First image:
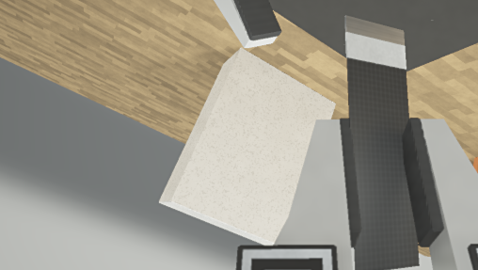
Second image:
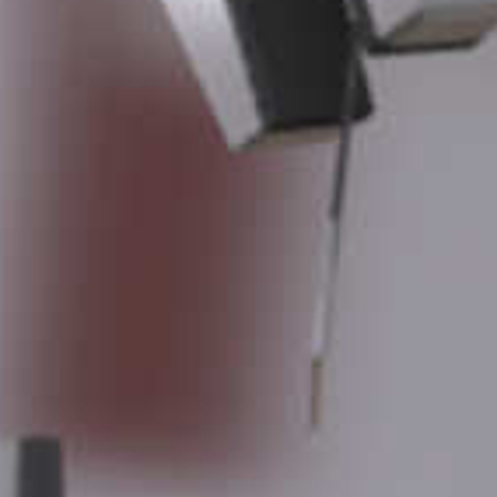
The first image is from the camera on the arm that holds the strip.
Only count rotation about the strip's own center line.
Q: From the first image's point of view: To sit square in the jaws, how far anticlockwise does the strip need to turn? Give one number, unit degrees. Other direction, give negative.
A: +30
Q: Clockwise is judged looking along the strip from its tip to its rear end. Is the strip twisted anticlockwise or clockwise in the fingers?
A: Anticlockwise
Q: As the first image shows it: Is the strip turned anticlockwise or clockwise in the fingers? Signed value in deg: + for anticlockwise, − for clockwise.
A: -30
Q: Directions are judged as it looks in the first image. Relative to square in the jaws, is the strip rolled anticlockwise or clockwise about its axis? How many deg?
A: 30° clockwise
